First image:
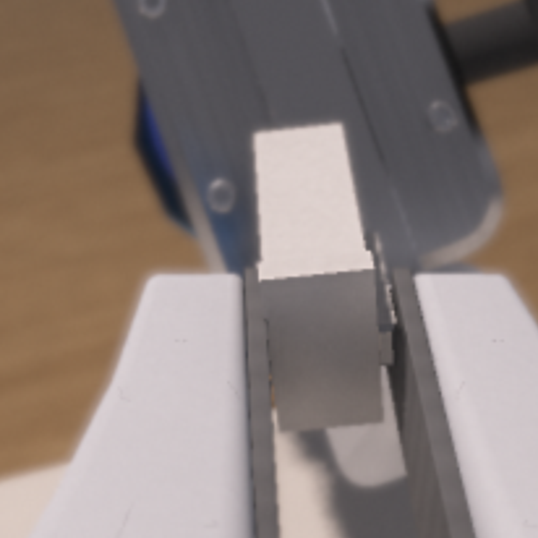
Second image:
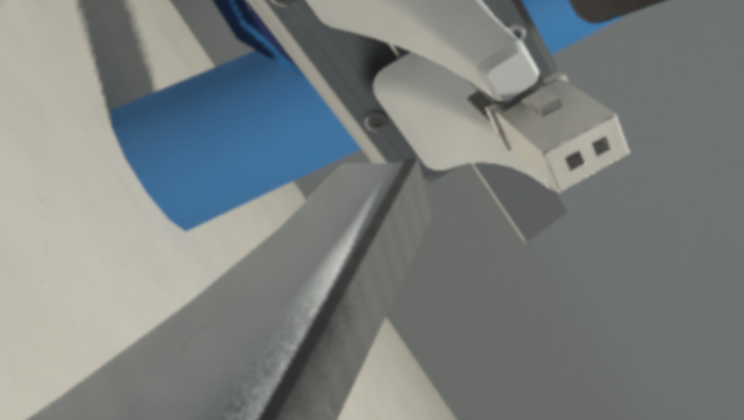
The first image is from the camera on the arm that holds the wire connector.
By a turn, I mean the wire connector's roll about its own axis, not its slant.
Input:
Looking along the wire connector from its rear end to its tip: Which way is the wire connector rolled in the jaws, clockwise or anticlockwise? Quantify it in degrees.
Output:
Anticlockwise, 7.3 deg
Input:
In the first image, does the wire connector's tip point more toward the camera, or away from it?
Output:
Away
